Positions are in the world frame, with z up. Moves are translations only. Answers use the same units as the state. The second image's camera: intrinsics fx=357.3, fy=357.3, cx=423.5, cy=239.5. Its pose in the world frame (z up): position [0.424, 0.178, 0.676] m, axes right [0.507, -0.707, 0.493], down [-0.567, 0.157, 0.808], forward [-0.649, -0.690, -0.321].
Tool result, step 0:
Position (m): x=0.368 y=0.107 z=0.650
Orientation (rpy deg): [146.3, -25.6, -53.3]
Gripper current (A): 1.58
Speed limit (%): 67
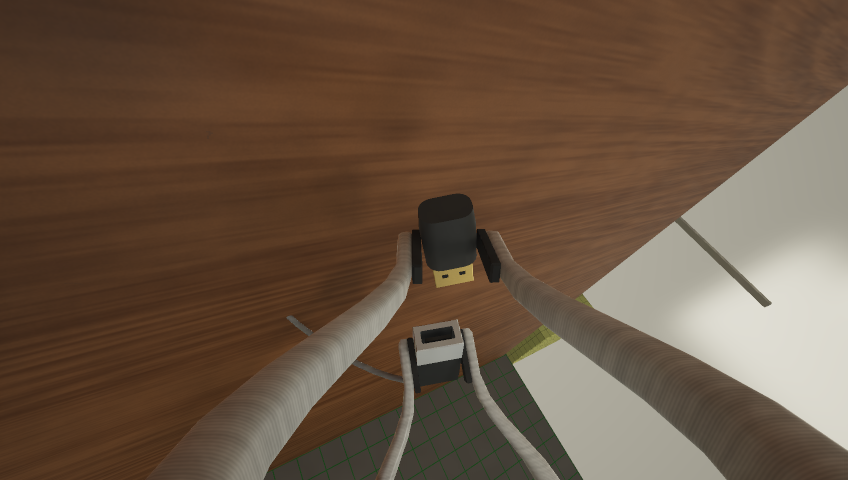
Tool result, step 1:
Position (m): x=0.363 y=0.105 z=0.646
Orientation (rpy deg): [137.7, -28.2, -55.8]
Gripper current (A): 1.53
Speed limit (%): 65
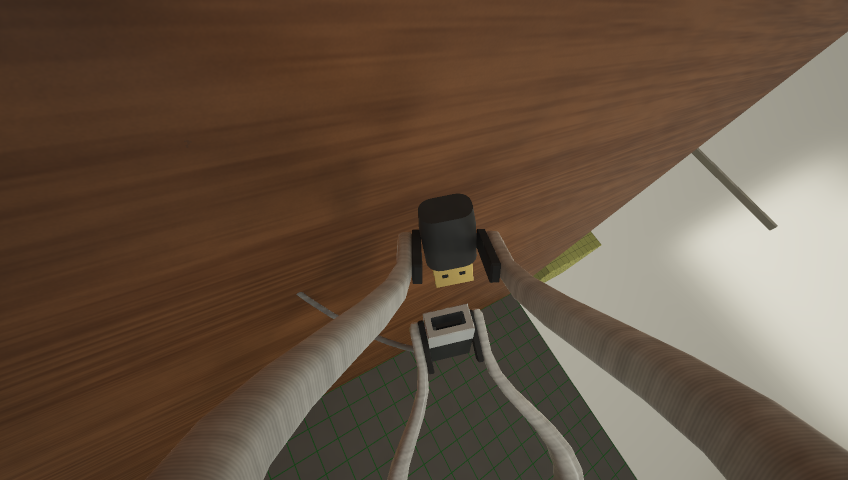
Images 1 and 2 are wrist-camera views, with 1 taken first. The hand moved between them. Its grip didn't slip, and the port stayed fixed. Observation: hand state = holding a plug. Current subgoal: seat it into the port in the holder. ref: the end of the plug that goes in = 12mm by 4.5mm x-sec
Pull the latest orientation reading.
[137.7, -28.2, -55.8]
